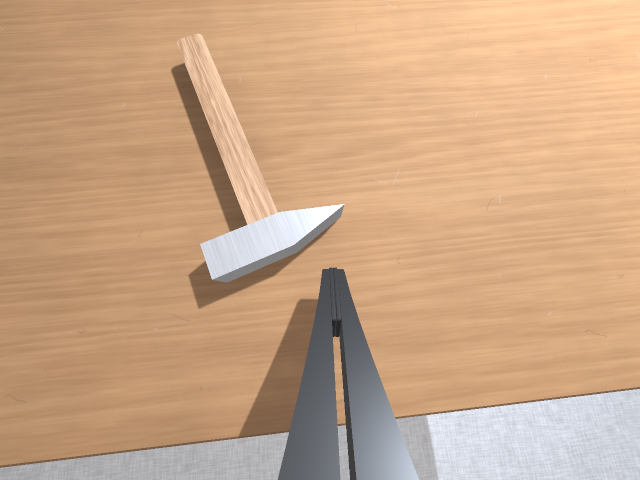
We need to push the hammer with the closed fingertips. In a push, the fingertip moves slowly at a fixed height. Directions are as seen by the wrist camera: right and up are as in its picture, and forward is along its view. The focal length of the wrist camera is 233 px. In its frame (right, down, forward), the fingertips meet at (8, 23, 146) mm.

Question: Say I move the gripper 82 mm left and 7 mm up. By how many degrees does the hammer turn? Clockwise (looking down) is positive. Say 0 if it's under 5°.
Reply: 15

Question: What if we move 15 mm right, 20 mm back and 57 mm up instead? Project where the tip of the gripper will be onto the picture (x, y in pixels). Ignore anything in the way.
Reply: (361, 176)
